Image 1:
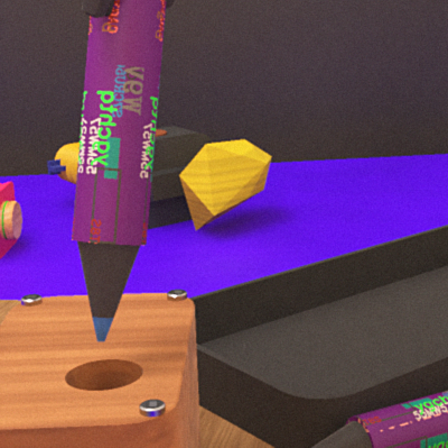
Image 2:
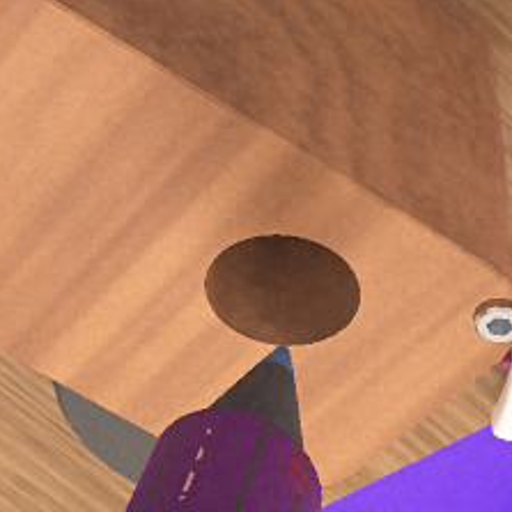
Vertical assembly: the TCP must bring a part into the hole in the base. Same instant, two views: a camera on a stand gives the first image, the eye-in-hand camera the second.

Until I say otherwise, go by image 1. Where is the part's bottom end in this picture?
(100, 341)
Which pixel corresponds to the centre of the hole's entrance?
(104, 374)
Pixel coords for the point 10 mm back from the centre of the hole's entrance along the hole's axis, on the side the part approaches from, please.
(101, 337)
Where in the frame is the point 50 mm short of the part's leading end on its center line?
(117, 139)
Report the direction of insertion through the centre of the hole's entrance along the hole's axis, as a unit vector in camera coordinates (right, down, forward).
[0.01, 0.97, 0.24]
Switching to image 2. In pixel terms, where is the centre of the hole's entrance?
(282, 291)
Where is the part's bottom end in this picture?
(283, 352)
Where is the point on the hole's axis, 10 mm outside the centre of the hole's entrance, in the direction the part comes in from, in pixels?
(277, 353)
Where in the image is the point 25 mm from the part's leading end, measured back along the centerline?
(234, 486)
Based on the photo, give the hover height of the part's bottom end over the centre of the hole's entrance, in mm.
9 mm
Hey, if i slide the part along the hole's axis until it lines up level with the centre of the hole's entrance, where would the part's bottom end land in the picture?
(287, 295)
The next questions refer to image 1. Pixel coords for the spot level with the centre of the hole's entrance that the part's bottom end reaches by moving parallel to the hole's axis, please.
(103, 375)
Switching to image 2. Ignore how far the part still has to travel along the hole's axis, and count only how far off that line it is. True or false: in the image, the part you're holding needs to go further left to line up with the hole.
True
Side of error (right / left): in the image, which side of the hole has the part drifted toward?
Right
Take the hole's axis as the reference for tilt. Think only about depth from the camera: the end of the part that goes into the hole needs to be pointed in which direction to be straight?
Toward the camera
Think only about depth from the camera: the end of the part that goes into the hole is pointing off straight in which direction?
Away from the camera
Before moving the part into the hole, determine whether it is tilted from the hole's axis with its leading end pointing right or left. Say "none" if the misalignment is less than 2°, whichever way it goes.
Right
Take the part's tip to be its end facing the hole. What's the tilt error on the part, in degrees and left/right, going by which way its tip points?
9.4° right
